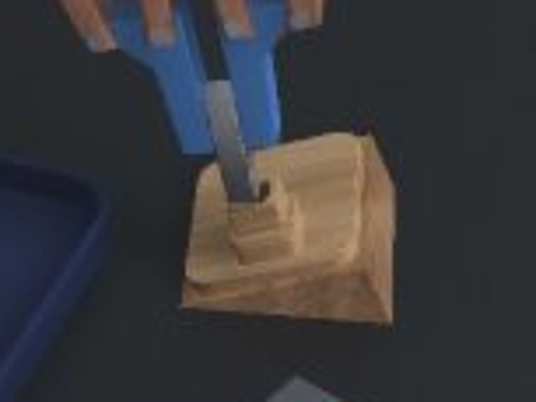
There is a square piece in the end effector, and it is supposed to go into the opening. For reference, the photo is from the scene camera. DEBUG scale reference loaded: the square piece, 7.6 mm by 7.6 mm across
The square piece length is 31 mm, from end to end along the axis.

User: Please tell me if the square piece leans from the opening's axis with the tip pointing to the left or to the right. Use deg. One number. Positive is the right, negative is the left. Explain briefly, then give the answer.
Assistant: Tip at [244, 192]
30 mm back along its center line: [219, 92]
If it were straight, that would be at [203, 95]
The difference has a component of 16.0 px to the right
At about 4.25 px/mm, that's 16.0 / 4.25 = 3.8 mm
Its rear end leans asin(3.8 / 30) = 7° that way, so its tip points to the left
Final answer: -7
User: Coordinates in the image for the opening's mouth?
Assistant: [252, 193]
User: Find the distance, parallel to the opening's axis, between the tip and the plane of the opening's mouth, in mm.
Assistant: 3.2 mm
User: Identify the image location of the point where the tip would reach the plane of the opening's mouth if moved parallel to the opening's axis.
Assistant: [248, 202]
